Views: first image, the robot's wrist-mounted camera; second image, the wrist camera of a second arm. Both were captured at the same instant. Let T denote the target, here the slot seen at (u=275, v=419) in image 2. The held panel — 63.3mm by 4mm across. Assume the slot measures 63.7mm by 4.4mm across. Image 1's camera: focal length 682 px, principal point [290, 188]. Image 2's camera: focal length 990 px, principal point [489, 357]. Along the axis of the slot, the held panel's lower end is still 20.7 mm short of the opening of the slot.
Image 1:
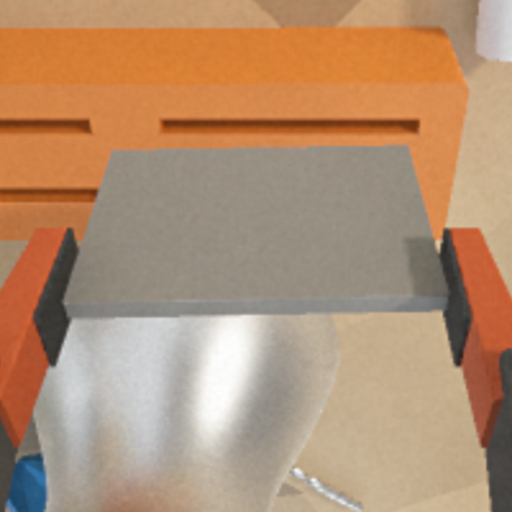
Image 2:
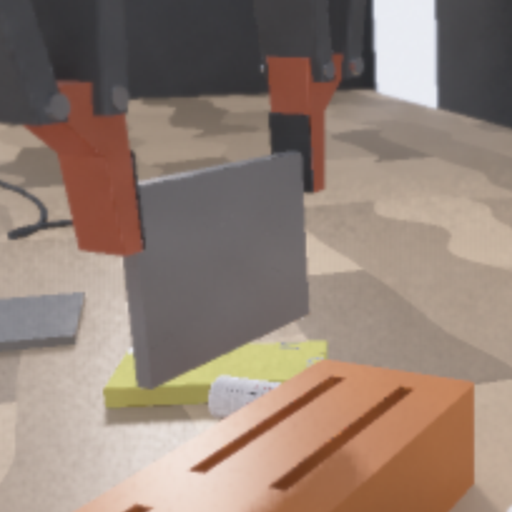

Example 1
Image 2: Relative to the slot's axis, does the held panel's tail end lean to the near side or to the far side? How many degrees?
Far side, 1°

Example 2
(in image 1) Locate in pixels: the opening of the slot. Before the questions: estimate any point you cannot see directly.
[289, 127]

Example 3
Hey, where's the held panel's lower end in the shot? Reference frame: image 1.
[260, 154]

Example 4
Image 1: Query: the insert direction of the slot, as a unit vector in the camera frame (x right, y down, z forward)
[0.01, -0.62, 0.79]

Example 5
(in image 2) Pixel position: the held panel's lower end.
[232, 347]

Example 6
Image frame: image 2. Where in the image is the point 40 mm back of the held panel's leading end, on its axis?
[220, 183]

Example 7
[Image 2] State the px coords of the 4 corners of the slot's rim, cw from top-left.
[188, 470], [332, 375], [346, 377], [204, 473]

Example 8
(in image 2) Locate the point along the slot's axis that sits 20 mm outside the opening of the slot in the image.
[269, 345]

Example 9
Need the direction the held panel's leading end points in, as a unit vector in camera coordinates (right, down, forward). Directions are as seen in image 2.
[-0.01, 0.95, 0.32]

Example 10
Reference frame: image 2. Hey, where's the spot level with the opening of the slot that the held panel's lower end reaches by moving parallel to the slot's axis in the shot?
[240, 424]

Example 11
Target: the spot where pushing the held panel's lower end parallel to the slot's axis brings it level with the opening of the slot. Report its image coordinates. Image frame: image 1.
[264, 104]

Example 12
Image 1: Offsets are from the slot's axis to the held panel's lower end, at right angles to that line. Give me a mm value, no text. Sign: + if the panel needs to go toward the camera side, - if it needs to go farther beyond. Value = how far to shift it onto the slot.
-6.1

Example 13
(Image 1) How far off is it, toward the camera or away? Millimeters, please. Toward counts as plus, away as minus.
+6.1 mm
